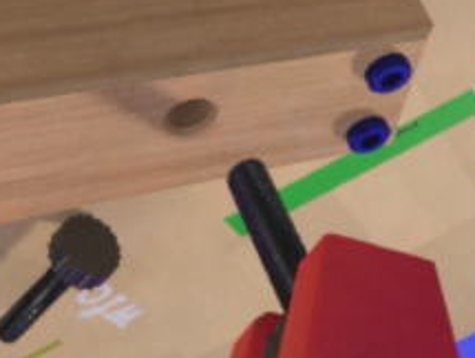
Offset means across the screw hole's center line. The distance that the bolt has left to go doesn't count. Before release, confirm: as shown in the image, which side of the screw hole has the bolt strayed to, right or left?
Right

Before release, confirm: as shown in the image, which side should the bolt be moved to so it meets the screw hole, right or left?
Left

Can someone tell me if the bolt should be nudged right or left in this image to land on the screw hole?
It should be nudged left.

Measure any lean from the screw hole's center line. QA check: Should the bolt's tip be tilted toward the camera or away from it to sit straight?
The tip should be tilted 9° toward the camera.

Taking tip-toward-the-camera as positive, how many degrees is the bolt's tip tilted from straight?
-9 degrees

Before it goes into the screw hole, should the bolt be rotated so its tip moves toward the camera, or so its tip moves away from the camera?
It should be rotated so its tip moves toward the camera.

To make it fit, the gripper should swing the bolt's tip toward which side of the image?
Right

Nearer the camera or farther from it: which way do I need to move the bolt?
Nearer the camera.
